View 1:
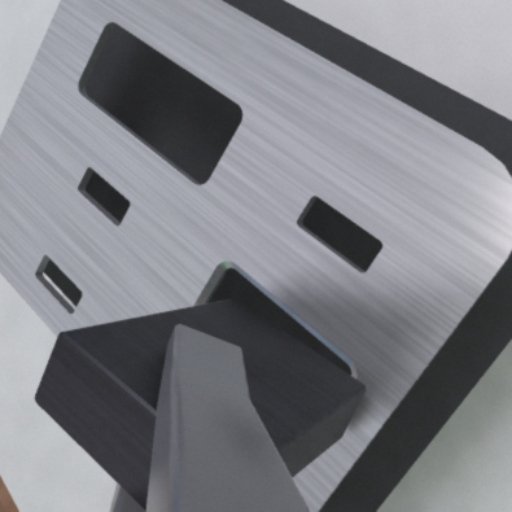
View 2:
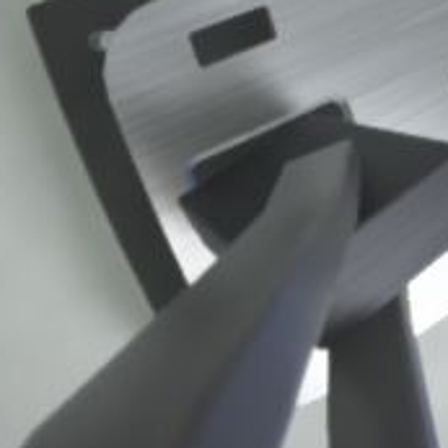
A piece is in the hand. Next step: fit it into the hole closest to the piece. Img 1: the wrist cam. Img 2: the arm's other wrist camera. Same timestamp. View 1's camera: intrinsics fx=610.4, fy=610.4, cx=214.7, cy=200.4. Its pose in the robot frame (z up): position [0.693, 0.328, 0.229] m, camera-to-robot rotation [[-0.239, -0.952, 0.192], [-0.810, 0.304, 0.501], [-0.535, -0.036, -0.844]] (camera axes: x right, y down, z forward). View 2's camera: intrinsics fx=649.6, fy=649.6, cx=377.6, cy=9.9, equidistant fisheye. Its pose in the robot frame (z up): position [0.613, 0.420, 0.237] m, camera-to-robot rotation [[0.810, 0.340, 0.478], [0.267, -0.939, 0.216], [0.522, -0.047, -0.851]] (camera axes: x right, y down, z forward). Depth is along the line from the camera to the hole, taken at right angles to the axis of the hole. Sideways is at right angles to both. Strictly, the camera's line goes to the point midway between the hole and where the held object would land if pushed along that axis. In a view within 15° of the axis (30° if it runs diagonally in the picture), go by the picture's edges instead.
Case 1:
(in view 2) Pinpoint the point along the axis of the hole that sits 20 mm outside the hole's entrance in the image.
(314, 177)
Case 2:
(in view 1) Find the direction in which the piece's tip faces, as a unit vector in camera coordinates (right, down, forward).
[0.54, 0.04, 0.84]
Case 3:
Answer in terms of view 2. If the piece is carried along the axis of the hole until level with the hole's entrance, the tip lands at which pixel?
(254, 177)
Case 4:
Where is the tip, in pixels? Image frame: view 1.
(283, 364)
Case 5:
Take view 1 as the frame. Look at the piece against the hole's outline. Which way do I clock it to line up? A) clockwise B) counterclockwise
A
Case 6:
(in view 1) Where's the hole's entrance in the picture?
(267, 342)
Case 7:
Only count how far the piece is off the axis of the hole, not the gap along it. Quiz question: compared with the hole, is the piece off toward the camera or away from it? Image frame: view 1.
Toward it
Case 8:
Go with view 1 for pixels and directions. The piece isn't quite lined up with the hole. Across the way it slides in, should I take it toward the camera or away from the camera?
away
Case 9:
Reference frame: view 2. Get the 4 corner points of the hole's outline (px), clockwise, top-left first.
(190, 167), (340, 97), (361, 159), (218, 232)
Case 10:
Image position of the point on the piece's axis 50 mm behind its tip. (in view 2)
(357, 228)
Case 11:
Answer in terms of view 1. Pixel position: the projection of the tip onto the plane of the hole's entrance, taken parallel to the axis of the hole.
(290, 361)
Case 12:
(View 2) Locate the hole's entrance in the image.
(280, 164)
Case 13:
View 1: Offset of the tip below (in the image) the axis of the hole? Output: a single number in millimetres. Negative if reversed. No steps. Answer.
6.8
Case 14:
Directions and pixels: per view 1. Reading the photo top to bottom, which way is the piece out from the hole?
Toward the bottom
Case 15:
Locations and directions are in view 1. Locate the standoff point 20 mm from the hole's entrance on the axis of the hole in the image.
(229, 355)
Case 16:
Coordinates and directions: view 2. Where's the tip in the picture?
(259, 180)
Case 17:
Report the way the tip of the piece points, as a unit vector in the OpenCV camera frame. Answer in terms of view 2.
[-0.52, 0.05, 0.85]
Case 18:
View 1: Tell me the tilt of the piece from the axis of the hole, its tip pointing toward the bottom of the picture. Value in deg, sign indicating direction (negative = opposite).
0
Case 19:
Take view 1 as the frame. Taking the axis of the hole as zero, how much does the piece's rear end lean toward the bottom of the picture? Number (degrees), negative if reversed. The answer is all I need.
0
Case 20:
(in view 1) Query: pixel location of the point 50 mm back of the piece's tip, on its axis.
(168, 414)
